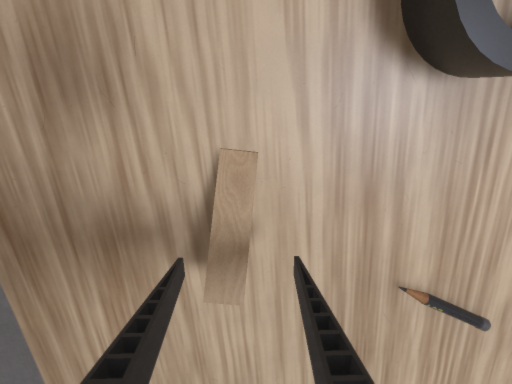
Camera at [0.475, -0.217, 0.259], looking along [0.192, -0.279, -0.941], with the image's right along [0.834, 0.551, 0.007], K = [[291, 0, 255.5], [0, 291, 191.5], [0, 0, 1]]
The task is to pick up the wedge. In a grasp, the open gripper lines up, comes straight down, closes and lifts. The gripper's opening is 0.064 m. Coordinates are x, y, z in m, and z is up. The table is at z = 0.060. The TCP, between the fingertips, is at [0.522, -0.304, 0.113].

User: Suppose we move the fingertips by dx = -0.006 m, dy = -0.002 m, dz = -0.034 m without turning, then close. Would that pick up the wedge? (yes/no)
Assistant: yes

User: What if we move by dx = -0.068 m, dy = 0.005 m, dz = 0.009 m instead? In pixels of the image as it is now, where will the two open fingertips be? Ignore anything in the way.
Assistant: [66, 206] and [192, 205]

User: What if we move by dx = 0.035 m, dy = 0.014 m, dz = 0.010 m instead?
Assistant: [247, 287] and [361, 286]

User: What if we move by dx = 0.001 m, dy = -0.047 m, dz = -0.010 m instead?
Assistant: [154, 309] and [251, 307]
